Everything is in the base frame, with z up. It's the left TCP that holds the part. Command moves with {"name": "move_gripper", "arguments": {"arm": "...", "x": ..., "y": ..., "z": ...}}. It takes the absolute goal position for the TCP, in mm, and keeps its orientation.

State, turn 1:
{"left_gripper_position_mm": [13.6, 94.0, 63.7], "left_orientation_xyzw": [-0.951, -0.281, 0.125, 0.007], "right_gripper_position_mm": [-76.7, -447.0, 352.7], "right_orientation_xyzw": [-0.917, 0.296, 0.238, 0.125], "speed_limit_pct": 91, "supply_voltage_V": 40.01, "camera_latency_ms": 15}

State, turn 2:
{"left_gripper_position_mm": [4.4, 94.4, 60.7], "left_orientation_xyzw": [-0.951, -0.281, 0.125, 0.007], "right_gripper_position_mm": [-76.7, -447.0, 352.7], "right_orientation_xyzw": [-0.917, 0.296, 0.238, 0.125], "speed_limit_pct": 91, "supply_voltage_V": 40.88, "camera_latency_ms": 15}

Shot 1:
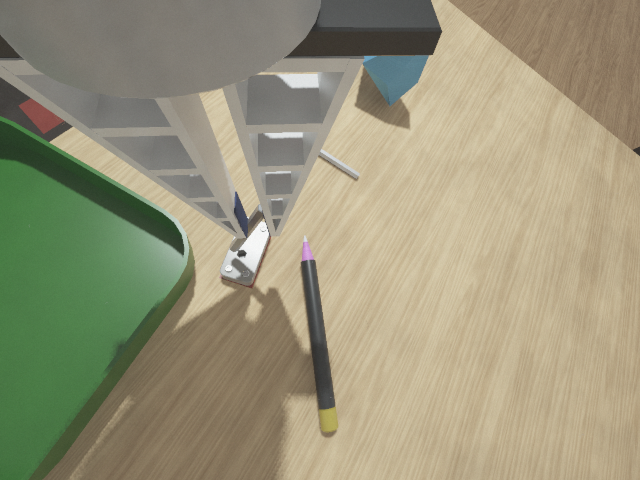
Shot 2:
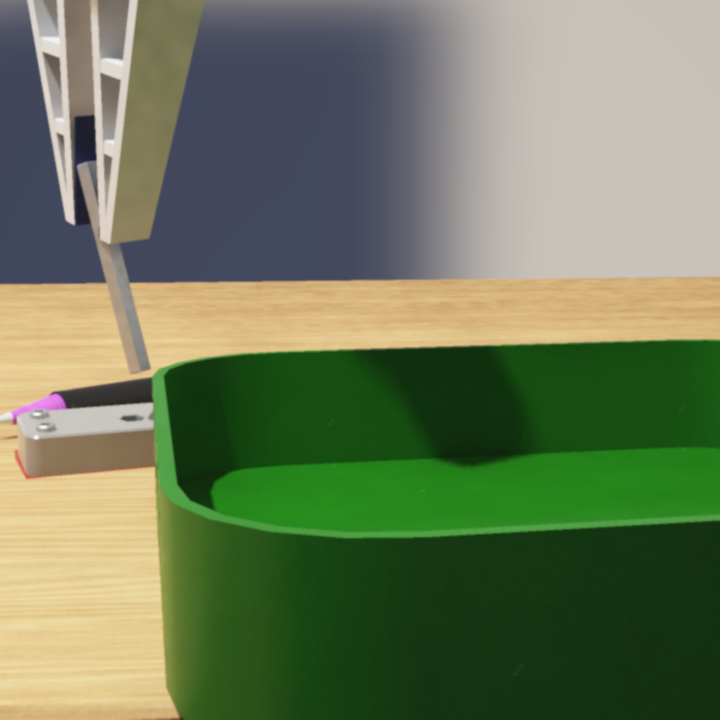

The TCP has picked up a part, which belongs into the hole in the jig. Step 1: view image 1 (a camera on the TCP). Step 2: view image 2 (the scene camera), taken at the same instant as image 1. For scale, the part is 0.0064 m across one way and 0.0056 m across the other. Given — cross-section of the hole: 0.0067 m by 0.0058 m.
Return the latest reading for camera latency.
15 ms
